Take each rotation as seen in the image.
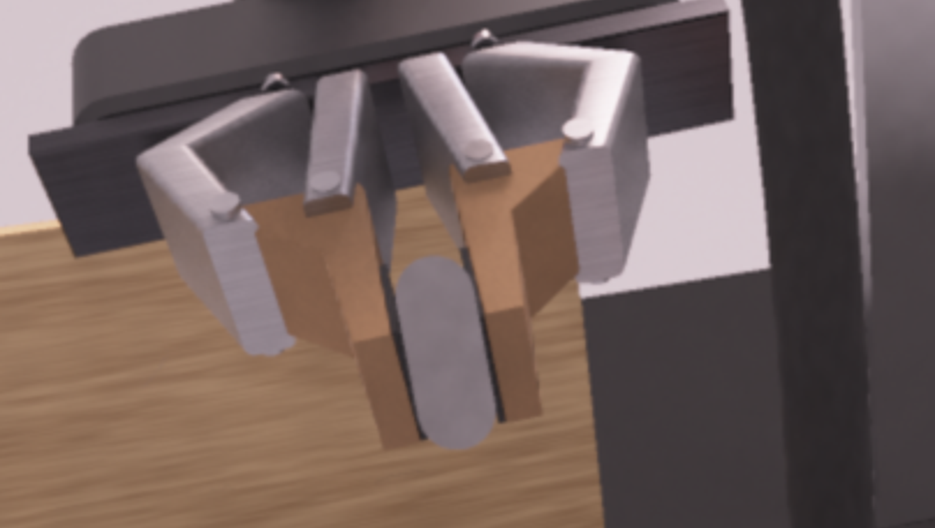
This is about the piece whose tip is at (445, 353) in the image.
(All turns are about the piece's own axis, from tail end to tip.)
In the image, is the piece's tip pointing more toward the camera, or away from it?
toward

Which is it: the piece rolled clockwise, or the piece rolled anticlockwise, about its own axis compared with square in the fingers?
clockwise

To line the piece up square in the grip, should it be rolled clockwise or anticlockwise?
anticlockwise
